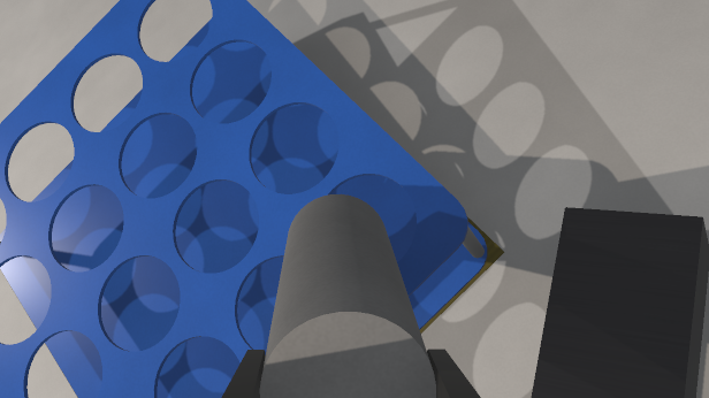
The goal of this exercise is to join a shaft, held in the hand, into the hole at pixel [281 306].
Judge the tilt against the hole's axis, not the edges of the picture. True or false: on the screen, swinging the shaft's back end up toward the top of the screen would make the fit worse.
False

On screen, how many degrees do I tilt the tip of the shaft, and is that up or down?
17°, down

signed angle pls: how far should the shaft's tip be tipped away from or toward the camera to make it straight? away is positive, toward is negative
-29°

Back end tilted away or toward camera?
toward

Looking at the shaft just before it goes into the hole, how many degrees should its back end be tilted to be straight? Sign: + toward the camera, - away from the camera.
-29°

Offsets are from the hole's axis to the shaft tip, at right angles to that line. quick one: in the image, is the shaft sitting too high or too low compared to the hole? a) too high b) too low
a

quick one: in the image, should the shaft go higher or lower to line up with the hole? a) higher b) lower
b

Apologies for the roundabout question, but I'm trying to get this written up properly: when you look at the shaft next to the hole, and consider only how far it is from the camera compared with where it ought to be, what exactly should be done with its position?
Move it farther from the camera

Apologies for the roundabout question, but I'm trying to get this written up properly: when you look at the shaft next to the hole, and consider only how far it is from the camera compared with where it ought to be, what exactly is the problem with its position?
It's too close to the camera
